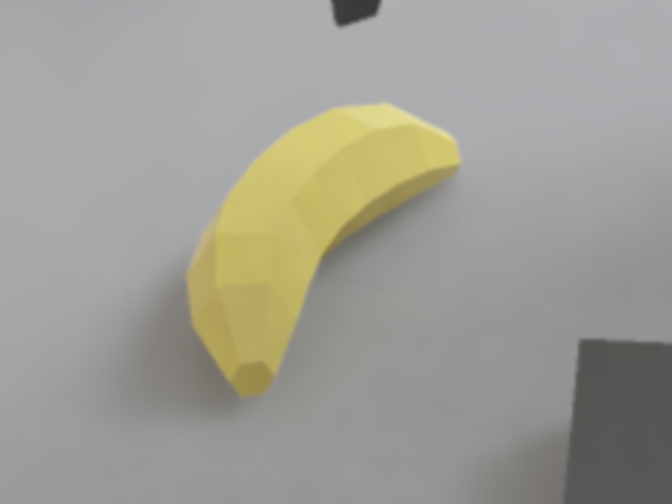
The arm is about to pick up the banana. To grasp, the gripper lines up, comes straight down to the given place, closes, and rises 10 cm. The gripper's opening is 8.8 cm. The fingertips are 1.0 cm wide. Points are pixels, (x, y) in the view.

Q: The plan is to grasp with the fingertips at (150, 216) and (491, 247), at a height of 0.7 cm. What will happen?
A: It's held firmly, and lifts cleanly.
